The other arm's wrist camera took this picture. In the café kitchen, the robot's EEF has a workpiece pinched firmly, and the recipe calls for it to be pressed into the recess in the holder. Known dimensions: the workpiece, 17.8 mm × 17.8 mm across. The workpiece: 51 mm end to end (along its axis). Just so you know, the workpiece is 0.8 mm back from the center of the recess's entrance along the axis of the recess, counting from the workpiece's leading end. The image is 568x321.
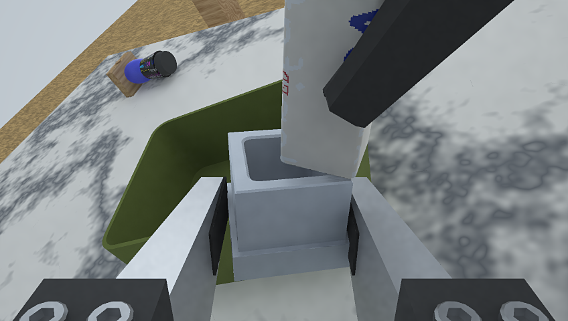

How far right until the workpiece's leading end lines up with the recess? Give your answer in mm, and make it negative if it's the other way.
-9.8
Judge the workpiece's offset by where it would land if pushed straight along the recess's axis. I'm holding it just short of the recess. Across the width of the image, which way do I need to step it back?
To the left.
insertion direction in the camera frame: [-0.02, 0.83, 0.55]
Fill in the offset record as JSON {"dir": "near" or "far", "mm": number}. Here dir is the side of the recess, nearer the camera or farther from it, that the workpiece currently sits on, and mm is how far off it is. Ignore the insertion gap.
{"dir": "far", "mm": 1.2}
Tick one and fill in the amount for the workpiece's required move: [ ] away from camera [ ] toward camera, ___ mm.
Toward camera, 1.2 mm
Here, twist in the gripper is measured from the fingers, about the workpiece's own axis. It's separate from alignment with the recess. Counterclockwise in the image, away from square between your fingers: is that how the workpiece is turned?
No
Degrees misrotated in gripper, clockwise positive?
+23°
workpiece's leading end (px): (325, 151)
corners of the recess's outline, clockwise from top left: (242, 137), (313, 132), (332, 173), (250, 180)
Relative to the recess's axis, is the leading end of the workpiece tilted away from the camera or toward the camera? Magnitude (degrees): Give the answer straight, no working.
4° away
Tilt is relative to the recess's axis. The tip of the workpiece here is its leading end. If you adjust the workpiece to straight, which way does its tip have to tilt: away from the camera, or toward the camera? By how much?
Toward the camera, 4 degrees
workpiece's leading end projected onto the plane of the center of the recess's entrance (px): (325, 154)
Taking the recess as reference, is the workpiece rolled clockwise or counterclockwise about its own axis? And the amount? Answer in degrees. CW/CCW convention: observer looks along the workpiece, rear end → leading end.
30° clockwise
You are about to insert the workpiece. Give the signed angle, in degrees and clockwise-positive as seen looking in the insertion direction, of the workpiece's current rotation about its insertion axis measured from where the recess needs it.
+30°
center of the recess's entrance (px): (284, 154)
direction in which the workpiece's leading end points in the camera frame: [-0.03, 0.80, 0.60]
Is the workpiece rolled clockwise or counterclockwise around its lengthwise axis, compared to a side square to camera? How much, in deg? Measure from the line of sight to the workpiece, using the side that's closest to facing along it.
12° clockwise
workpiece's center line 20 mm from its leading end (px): (334, 74)
